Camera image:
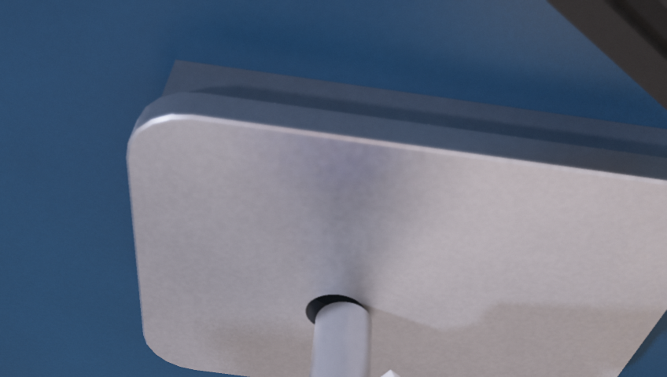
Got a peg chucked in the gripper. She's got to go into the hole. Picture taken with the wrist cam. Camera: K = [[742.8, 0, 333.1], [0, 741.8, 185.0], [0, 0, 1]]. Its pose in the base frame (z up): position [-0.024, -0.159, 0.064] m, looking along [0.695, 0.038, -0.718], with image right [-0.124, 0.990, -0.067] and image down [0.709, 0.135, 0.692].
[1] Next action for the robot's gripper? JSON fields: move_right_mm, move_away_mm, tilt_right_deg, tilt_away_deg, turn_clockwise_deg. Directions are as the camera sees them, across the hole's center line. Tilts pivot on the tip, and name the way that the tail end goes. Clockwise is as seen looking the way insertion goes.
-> {"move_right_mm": -1.3, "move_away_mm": -0.7, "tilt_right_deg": 0, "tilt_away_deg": 9, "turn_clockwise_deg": 0}
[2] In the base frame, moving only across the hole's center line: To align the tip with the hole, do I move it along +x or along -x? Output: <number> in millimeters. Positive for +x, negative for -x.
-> -0.6
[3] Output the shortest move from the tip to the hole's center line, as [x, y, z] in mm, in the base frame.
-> [-0.6, -1.4, 0.0]
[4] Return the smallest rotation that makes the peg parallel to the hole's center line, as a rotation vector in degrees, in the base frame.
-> [-1, 9, 0]
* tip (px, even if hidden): (343, 320)
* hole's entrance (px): (335, 313)
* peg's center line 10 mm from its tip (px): (340, 371)
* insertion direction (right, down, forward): [0.07, -0.69, 0.72]
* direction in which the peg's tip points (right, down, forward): [0.06, -0.57, 0.82]
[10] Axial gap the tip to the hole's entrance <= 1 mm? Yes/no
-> yes
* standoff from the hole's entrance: 0.8 mm
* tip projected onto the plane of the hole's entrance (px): (344, 316)
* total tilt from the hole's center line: 9.4°
